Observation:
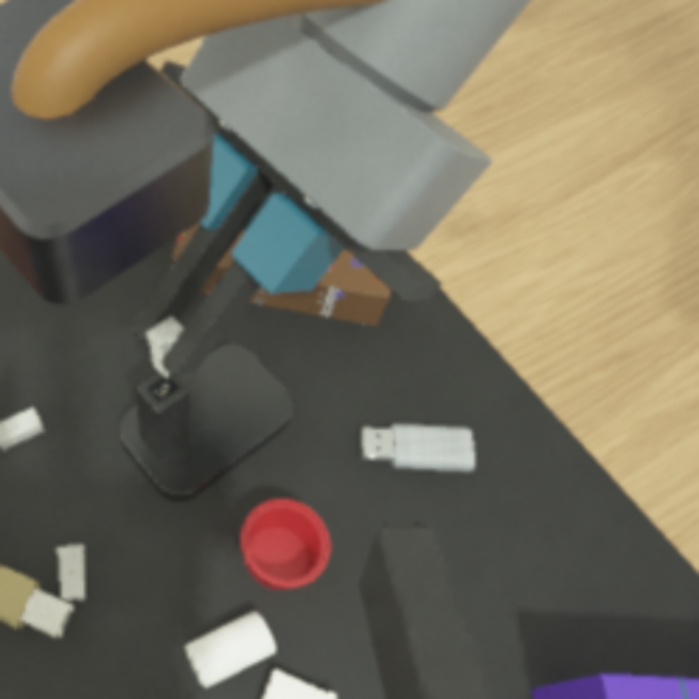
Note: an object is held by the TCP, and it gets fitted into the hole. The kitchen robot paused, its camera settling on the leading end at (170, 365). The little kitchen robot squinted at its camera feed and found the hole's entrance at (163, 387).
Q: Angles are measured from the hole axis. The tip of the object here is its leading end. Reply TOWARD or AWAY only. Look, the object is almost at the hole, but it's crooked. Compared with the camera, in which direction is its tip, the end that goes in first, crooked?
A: TOWARD
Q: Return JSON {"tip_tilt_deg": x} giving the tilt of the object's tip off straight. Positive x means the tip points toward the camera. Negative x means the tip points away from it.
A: {"tip_tilt_deg": 7}
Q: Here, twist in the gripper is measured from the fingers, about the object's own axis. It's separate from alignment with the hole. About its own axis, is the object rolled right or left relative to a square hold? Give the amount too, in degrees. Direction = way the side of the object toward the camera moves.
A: Hard to tell from this view: somewhere between 4° left and 27° right. A closer look or another angle would help.
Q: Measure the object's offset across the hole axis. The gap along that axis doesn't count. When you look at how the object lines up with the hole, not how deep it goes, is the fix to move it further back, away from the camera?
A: No
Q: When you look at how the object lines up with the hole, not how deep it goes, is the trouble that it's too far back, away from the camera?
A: Yes
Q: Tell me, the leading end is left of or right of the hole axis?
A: right
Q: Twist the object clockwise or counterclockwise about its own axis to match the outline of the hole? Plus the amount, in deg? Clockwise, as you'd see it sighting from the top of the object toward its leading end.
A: Can't tell exactly from this view: probably between 6° clockwise and 25° counterclockwise. A closer look or another angle would help.
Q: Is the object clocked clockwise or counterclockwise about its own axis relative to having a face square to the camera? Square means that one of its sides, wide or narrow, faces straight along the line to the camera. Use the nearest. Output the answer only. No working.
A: counterclockwise
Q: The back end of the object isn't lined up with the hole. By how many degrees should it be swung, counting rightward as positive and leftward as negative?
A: +5°
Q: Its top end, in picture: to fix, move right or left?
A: right
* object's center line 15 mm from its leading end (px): (166, 338)
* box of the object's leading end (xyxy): [154, 352, 185, 378]
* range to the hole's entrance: 27.0 cm
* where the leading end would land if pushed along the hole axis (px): (169, 382)
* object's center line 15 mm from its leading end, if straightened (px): (170, 343)
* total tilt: 9°
